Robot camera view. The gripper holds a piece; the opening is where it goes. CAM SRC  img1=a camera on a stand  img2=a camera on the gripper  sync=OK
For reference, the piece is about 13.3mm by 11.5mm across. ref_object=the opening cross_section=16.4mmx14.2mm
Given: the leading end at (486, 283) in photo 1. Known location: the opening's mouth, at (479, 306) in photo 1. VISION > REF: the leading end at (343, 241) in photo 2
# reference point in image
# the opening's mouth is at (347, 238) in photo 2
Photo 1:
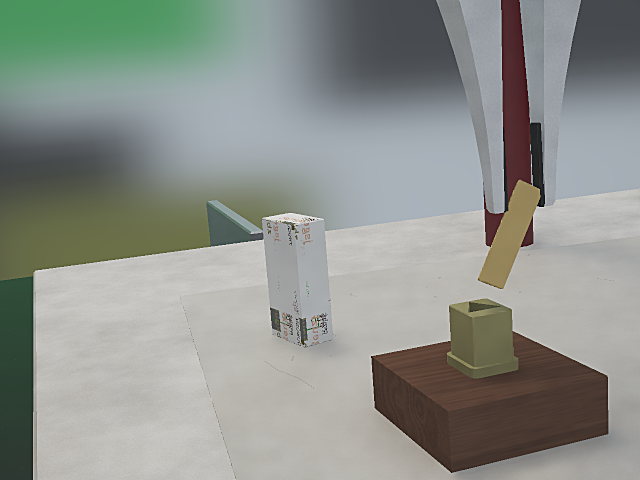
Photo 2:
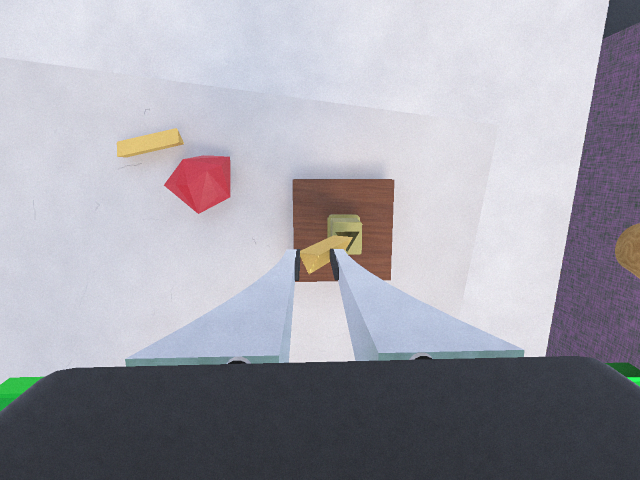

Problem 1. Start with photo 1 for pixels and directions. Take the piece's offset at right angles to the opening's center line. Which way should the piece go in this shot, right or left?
It should go left.
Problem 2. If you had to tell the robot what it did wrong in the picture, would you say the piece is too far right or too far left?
I'd say it's too far right.
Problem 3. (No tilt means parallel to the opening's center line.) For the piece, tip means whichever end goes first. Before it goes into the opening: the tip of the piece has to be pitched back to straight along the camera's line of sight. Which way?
Away from the lens
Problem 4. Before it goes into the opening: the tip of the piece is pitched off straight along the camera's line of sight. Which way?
Toward the lens
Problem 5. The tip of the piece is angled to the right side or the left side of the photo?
It is angled to the left side.
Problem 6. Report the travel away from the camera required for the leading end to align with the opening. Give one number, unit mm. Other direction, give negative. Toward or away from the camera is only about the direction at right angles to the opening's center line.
-1.9
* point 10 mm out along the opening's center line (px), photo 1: (478, 284)
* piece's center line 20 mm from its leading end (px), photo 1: (503, 240)
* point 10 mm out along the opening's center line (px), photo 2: (349, 241)
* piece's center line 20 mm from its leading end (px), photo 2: (330, 249)
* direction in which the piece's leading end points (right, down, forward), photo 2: [0.45, -0.21, 0.87]
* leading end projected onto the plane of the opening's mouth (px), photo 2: (341, 239)
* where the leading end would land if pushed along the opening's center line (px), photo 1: (487, 305)
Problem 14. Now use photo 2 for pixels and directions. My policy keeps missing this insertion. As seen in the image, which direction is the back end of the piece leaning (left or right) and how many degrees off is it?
Left, 29 degrees
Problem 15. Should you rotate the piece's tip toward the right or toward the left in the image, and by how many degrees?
Toward the left, 29°
